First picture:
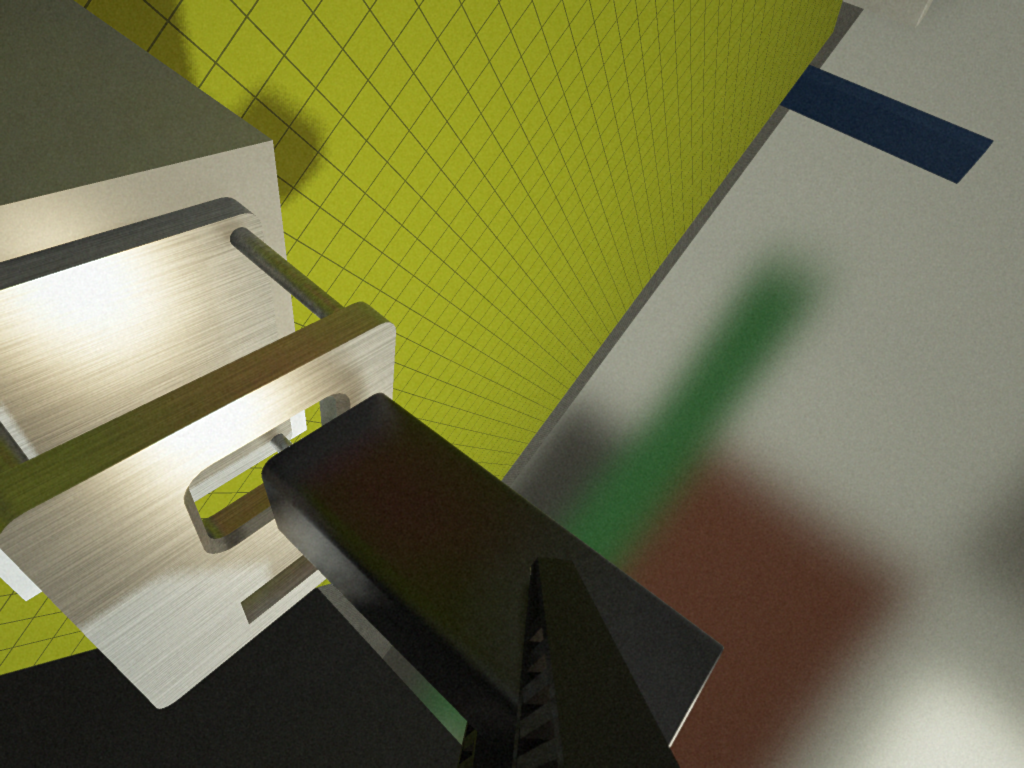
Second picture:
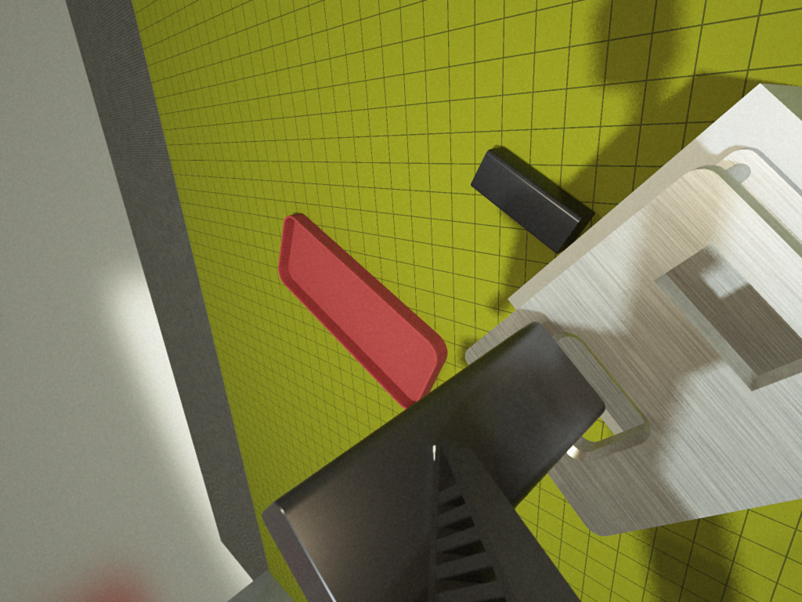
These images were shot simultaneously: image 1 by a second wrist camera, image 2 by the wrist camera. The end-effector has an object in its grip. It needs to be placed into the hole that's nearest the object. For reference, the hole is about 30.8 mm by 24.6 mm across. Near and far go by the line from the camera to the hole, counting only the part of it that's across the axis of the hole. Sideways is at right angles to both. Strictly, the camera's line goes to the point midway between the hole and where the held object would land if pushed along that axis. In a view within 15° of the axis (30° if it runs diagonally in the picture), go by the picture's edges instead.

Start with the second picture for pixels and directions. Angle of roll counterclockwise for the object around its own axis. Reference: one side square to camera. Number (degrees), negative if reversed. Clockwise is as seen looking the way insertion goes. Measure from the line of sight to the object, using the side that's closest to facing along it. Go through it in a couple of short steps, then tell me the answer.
Across its leading end, its midline runs from (512, 335) to (579, 422)
Square to the camera, that would run from (509, 338) to (584, 420)
So it's rolled about 7° clockwise
Answer: -7
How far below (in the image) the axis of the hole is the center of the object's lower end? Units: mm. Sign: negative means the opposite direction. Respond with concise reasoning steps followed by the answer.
Leading end at (545, 377), hole at (573, 399)
Gap along the axis ≈ 4.3 mm
Pushed straight in, it lands at (552, 371)
Its miss has a component of 34.6 px up in the image
Scale that way ≈ 3.8 px/mm
Offset = 34.6 / 3.8 = 9.1 mm
Answer: -9.1
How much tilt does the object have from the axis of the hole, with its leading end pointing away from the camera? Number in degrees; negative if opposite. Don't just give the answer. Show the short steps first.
If it were straight, the object would be seen about 39° from end-on
It's seen about 46° from end-on
Its rear end leans 46 - 39 = 7° farther from the camera, so its leading end points closer to the camera
Answer: -7
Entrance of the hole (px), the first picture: (280, 473)
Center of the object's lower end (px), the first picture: (332, 461)
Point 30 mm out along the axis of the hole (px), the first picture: (381, 576)
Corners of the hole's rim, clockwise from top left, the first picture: (190, 484), (341, 394), (344, 464), (217, 552)
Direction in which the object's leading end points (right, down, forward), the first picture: [-0.76, -0.49, 0.42]
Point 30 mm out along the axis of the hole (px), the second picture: (518, 456)
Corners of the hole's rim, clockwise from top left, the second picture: (511, 371), (569, 333), (648, 432), (577, 459)
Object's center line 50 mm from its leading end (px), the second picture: (417, 487)
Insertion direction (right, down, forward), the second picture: [0.69, -0.31, 0.66]
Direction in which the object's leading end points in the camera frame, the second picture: [0.73, -0.37, 0.57]
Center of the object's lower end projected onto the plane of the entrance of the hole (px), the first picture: (319, 448)
